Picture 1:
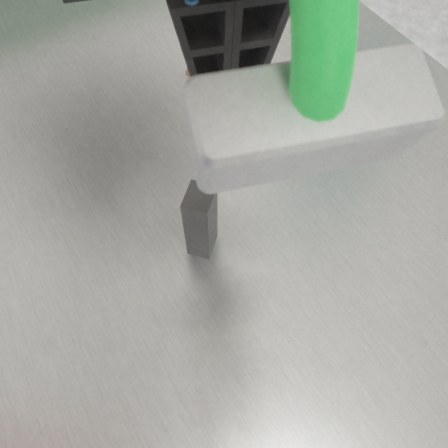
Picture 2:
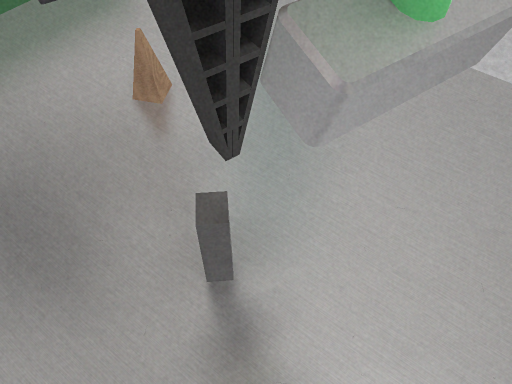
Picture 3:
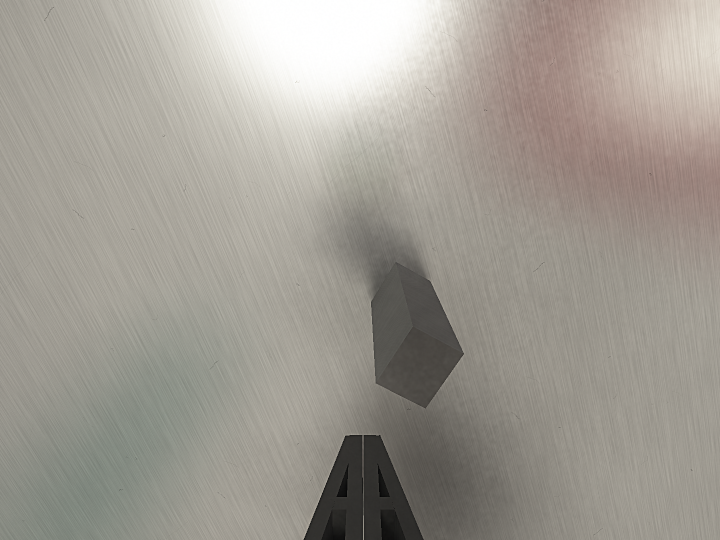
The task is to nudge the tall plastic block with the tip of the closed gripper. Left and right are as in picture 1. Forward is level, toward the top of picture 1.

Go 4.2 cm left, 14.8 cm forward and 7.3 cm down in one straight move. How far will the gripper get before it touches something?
All the way
